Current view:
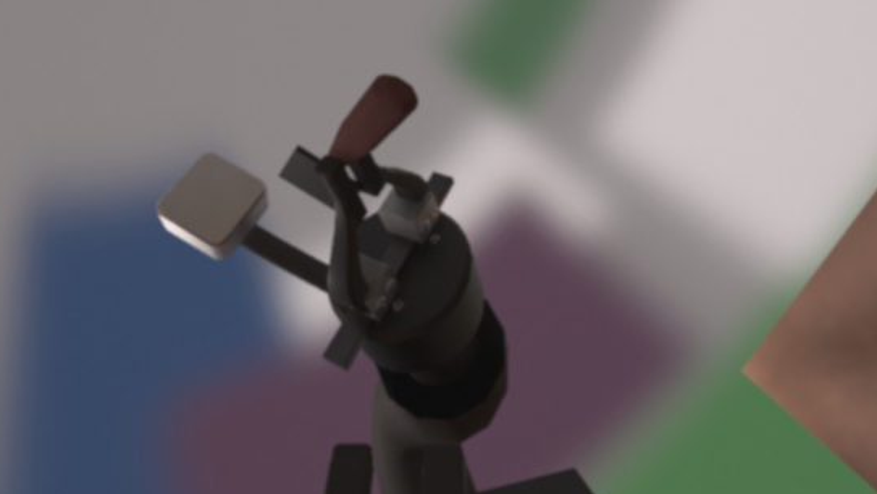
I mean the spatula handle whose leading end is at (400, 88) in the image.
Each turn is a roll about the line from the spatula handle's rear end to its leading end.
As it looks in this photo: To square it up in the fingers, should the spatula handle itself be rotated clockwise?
yes
